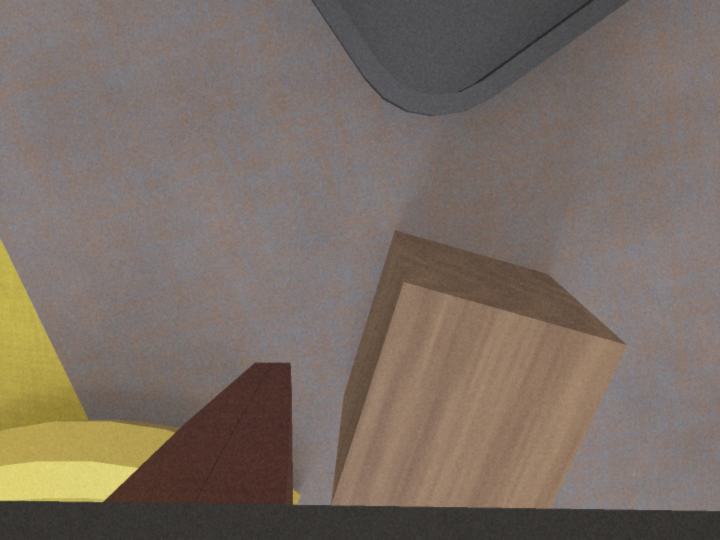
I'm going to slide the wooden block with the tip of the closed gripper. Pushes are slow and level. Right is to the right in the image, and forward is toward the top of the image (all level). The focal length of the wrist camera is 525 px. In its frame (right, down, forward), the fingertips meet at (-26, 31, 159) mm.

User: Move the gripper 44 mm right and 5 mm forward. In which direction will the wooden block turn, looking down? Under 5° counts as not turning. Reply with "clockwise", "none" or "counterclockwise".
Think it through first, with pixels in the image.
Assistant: The push goes from (274, 372) to (420, 359).
In the image, it goes mostly right.
The center of mass is at (453, 375). Projected to the push's height, it's at (460, 398).
The push's line passes above the center of mass.
Pushing right, above the center of mass, turns it clockwise.
Answer: clockwise
